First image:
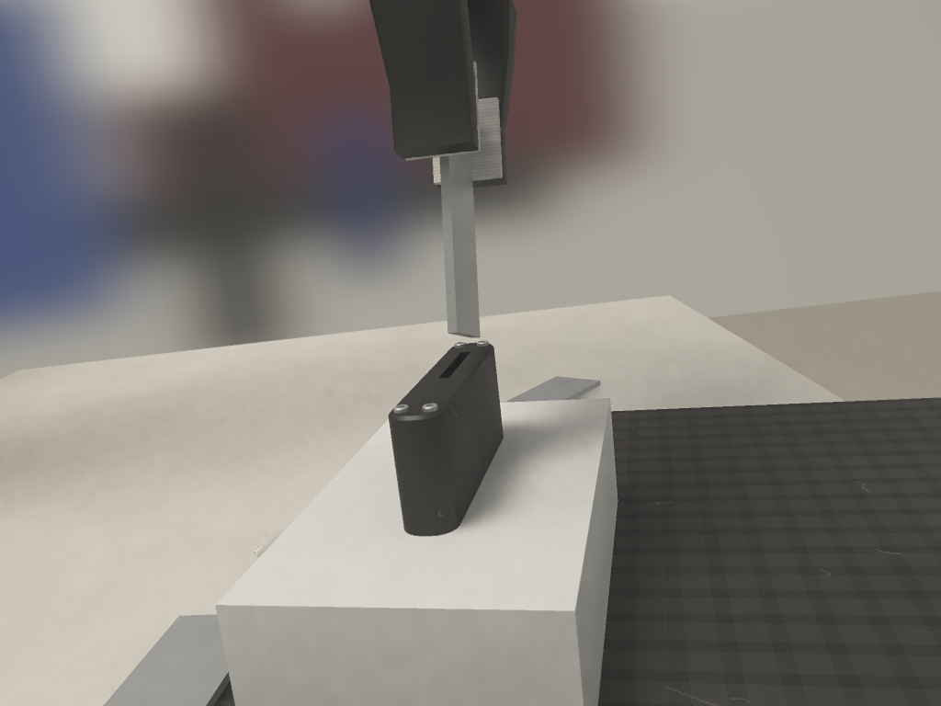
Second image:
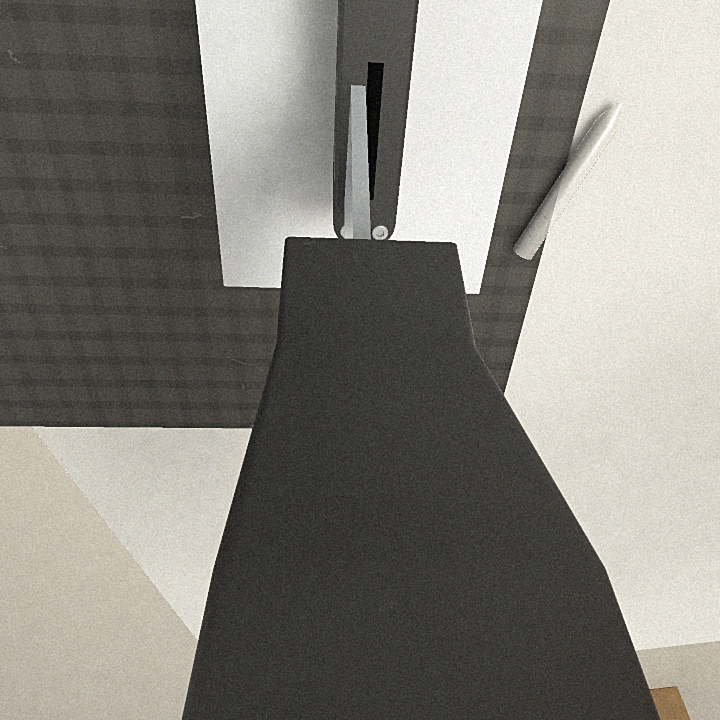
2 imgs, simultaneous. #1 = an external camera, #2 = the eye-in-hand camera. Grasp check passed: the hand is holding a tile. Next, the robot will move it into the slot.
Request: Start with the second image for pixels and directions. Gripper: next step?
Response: Tilt the tile's tail end 2 deg right and 16 deg towards the camera, pivoting on its tip. Move the tile 0.0042 m right and 0.0007 m away from the camera. Then push it straight in.
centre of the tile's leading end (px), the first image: x=464, y=335
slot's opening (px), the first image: x=455, y=364
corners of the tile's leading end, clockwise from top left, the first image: x=447, y=333, x=457, y=333, x=480, y=337, x=471, y=338
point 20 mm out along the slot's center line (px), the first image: x=448, y=303
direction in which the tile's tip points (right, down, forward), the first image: [0.05, 1.00, -0.04]
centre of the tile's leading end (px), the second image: x=353, y=150
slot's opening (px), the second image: x=371, y=136
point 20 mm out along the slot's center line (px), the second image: x=375, y=172
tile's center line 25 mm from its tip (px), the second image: x=355, y=232
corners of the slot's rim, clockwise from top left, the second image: x=368, y=62, x=384, y=62, x=373, y=200, x=359, y=199
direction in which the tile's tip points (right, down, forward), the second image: [-0.02, -0.83, 0.56]
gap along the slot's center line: 0.0092 m
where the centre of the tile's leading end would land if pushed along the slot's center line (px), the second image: x=352, y=135
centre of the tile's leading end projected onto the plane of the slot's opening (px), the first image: x=468, y=363
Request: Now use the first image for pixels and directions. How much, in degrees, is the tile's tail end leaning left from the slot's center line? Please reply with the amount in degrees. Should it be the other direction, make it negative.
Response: -4
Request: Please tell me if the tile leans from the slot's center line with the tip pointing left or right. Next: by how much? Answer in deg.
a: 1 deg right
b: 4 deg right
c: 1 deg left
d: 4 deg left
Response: d
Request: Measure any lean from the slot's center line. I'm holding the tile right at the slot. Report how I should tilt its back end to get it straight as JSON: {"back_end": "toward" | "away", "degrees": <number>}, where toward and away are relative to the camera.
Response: {"back_end": "toward", "degrees": 16}
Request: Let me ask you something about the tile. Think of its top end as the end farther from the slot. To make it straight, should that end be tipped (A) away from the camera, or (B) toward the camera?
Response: B
